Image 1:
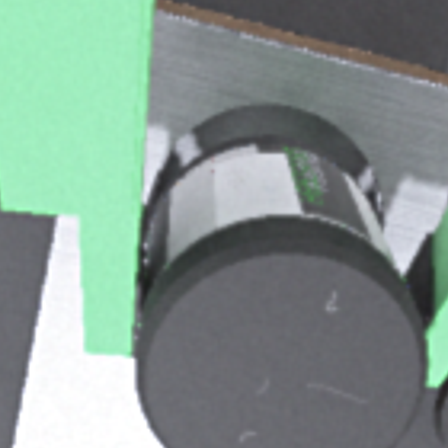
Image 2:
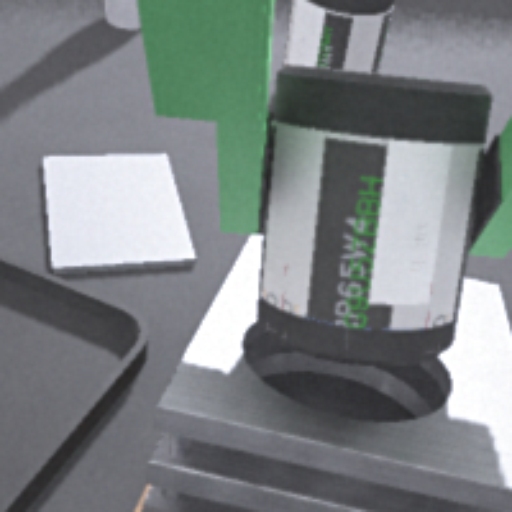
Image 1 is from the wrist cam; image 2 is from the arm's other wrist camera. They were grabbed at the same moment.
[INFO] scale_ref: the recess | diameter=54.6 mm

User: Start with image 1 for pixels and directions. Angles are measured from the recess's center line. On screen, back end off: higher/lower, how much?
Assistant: Lower, 9°
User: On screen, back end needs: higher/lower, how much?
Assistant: Higher, 9°
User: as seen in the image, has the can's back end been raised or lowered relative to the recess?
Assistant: it's been lowered.
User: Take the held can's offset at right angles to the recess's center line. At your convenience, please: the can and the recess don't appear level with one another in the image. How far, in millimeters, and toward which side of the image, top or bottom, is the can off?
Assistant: Toward the bottom, 2.5 mm
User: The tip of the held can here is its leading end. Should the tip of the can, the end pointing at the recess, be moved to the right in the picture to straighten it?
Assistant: Yes
